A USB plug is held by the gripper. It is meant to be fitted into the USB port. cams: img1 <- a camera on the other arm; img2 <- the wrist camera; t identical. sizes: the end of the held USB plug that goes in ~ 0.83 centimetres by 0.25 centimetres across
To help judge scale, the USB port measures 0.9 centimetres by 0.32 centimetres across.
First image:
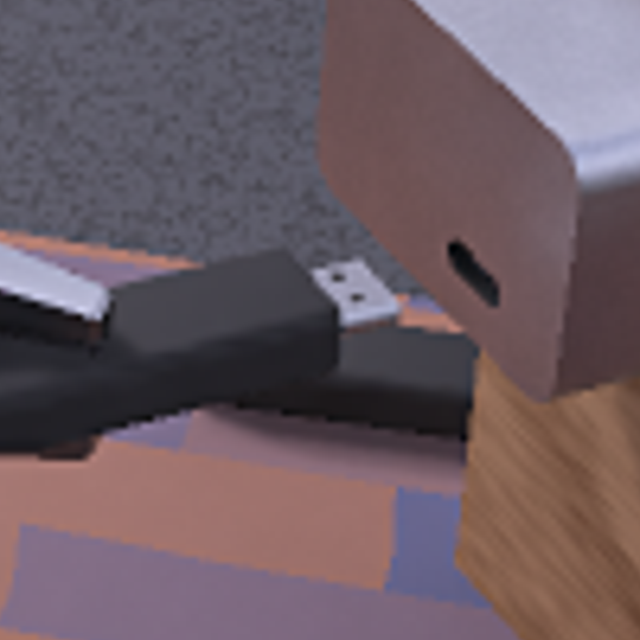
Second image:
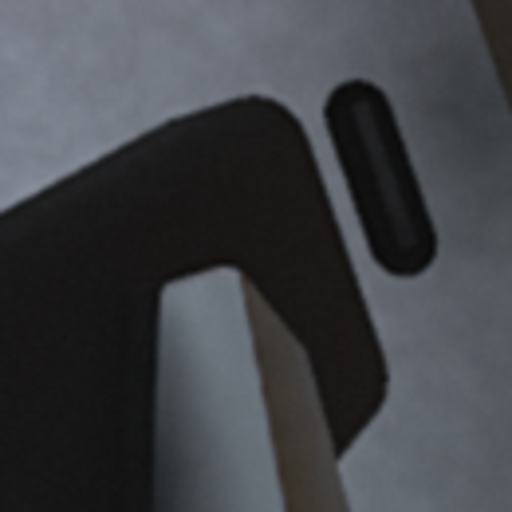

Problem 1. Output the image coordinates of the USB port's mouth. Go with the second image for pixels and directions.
(380, 178)
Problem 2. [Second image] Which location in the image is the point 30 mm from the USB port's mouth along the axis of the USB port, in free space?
(170, 359)
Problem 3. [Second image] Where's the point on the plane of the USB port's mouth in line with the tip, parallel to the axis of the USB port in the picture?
(366, 183)
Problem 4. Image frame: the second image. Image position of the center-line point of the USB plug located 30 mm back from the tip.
(47, 448)
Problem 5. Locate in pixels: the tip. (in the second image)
(311, 230)
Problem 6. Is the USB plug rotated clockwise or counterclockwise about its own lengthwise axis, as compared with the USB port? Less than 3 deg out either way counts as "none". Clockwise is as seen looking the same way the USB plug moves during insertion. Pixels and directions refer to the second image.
none
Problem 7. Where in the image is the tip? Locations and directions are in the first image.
(379, 290)
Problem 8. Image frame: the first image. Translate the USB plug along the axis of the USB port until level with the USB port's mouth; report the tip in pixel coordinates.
(474, 266)
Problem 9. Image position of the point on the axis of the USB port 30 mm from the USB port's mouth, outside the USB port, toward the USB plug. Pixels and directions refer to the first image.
(170, 349)
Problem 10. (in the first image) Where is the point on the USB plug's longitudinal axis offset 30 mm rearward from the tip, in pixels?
(70, 368)
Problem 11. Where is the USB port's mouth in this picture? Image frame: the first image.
(473, 273)
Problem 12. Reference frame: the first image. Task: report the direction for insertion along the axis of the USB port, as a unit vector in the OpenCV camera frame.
[0.92, -0.23, 0.31]
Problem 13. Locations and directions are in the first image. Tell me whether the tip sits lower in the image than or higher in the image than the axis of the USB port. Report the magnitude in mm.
higher, 0.6 mm
